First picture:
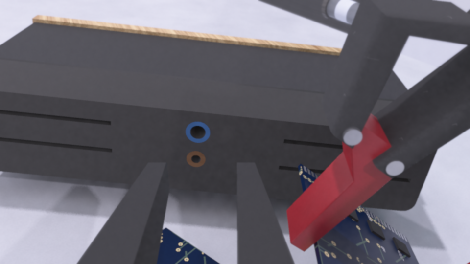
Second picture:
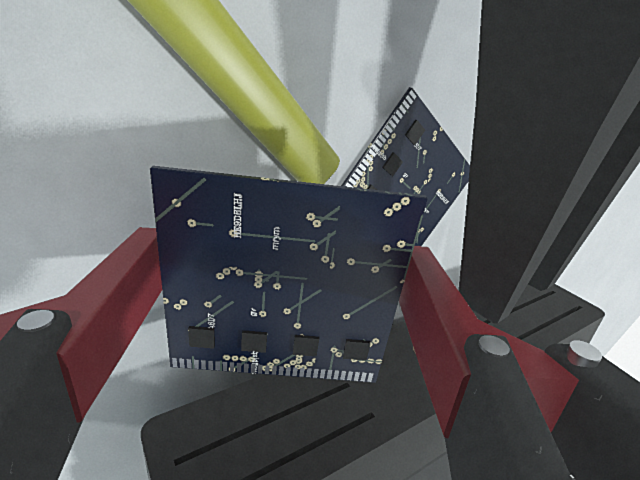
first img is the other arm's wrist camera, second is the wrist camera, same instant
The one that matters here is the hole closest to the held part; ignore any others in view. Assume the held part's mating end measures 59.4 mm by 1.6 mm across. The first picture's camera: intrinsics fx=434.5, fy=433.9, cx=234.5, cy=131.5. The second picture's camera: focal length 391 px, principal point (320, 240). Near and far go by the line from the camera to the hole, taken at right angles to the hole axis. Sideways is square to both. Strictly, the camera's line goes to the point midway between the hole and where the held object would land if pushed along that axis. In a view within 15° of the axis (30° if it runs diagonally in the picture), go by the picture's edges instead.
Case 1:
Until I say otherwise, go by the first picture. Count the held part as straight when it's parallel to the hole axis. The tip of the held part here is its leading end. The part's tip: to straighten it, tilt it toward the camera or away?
Toward, by 2°.

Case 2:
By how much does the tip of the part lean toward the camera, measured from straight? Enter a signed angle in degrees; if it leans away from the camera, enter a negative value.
-2°

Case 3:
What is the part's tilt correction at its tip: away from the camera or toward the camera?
The tip needs 2° toward the camera.

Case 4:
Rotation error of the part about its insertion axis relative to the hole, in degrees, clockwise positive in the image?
+31
